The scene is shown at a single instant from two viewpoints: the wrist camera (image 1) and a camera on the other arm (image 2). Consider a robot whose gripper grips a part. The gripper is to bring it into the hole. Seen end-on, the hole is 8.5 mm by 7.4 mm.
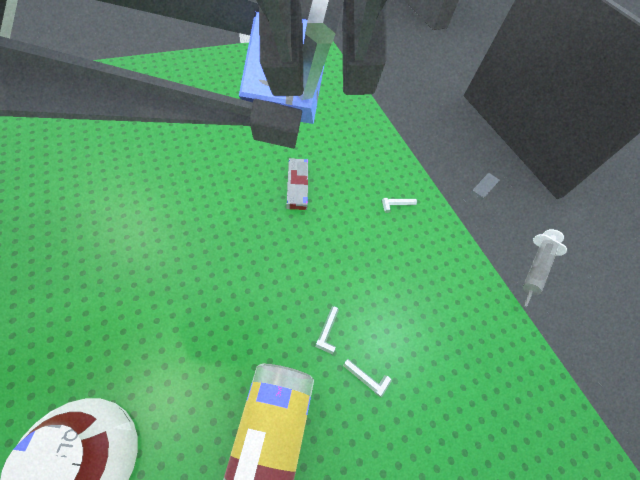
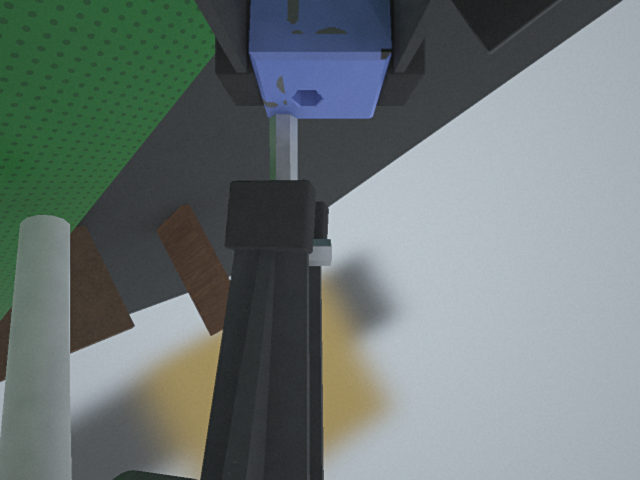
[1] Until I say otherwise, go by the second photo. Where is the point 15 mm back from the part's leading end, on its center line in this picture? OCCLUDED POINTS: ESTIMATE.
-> (283, 168)

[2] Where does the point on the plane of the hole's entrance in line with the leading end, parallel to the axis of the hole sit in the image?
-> (283, 114)

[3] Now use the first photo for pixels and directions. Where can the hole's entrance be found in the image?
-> (287, 68)

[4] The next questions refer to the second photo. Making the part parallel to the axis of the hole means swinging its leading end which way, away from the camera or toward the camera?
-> Away

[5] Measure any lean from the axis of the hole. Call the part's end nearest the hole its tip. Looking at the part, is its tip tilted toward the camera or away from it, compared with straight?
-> toward

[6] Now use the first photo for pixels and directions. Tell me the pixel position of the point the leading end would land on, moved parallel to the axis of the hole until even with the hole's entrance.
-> (304, 91)

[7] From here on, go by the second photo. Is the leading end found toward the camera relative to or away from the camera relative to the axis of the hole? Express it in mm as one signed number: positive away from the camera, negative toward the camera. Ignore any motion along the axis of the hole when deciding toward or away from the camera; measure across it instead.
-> 8

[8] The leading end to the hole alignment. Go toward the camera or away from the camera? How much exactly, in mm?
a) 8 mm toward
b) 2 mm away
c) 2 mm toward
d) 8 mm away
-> a

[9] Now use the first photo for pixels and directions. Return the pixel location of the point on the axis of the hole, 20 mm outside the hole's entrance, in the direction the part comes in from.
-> (278, 31)

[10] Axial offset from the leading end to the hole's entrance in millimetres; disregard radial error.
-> 1 mm

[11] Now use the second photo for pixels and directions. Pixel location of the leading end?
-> (283, 116)

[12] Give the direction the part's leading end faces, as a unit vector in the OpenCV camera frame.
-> [0.00, -1.00, -0.03]

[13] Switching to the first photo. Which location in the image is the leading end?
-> (304, 90)

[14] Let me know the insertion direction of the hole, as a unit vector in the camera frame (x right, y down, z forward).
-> [0.03, 0.03, 1.00]

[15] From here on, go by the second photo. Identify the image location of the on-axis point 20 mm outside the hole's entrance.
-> (306, 170)

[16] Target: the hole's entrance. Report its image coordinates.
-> (307, 99)

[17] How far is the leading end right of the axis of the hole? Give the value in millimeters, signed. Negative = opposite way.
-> -7
